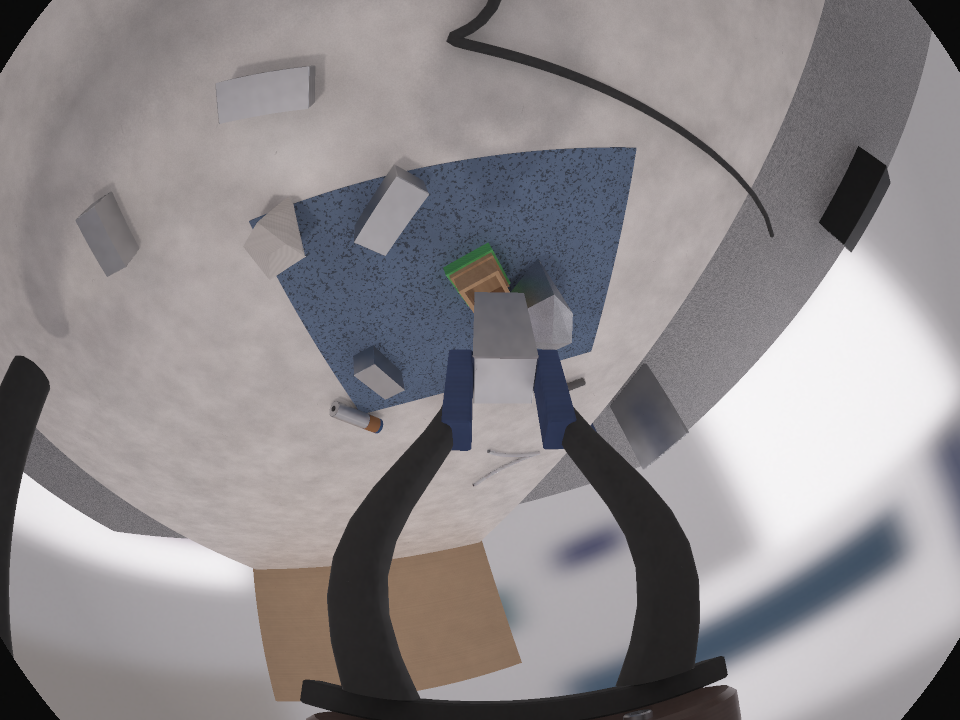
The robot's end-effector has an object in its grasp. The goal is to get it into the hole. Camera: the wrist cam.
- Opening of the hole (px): (486, 294)
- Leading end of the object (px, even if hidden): (498, 313)
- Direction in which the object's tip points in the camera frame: [0.00, -0.60, 0.80]
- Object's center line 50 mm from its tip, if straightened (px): (536, 396)
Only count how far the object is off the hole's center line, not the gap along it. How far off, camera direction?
54.1 mm too close to the camera.
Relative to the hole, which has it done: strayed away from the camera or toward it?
toward
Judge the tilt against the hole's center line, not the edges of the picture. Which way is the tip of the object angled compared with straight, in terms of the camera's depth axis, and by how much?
Away from the camera, 18°
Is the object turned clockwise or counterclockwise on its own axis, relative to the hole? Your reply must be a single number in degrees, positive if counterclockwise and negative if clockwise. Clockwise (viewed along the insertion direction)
-27
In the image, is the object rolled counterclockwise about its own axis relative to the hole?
No
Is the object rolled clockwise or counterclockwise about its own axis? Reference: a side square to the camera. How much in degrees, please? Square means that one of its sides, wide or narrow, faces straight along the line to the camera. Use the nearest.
Clockwise, 7°
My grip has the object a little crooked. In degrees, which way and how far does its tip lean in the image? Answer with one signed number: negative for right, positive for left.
-10°
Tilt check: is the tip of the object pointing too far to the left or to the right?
right
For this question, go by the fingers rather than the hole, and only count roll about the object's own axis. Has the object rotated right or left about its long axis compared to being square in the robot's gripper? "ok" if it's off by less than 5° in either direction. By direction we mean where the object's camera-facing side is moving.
ok
